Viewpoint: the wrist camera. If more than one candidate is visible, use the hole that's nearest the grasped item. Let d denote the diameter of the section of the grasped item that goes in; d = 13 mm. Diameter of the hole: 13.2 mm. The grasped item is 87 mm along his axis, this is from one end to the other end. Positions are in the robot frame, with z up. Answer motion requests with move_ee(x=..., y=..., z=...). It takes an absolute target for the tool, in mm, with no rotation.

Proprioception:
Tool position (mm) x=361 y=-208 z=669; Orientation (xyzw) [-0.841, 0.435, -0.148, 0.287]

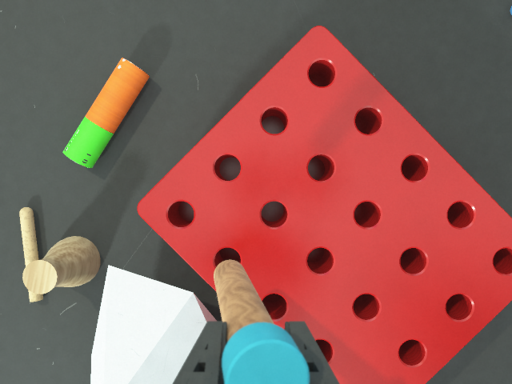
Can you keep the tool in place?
move_ee(x=361, y=-208, z=669)
